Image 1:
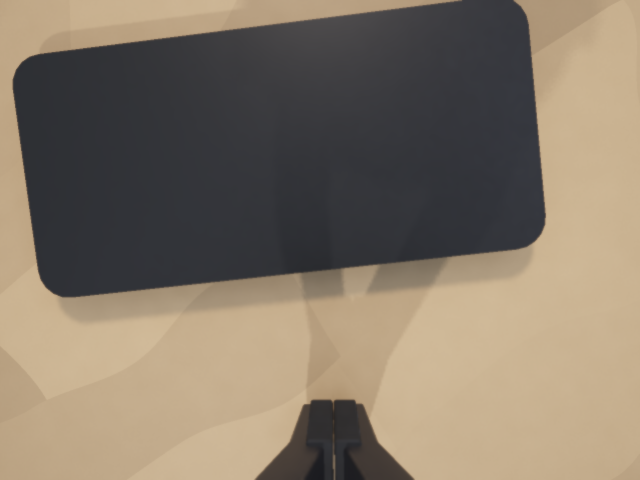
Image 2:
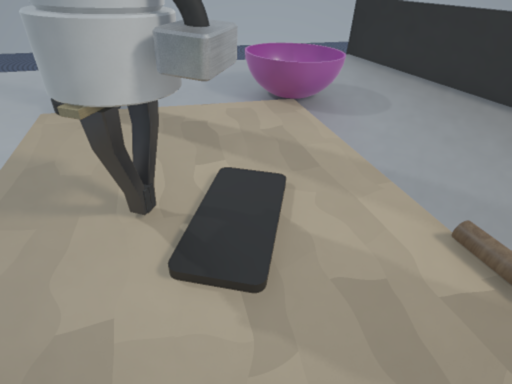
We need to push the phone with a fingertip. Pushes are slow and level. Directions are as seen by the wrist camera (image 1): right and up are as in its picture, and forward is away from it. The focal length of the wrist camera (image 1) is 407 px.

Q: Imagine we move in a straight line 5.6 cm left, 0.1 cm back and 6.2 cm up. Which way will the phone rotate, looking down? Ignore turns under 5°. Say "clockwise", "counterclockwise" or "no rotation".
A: clockwise
